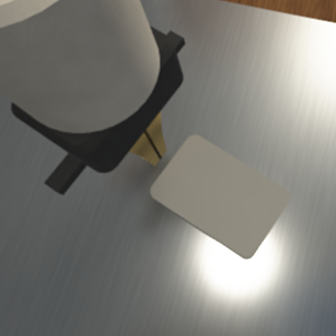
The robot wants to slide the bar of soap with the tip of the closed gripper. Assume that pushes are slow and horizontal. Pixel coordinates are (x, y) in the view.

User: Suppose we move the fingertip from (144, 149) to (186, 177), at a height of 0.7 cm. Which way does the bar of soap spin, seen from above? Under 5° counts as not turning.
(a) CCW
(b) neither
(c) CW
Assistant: b

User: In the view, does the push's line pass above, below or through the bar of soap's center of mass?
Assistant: Through it

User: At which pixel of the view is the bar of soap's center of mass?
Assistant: (221, 197)

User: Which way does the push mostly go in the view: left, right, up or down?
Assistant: right
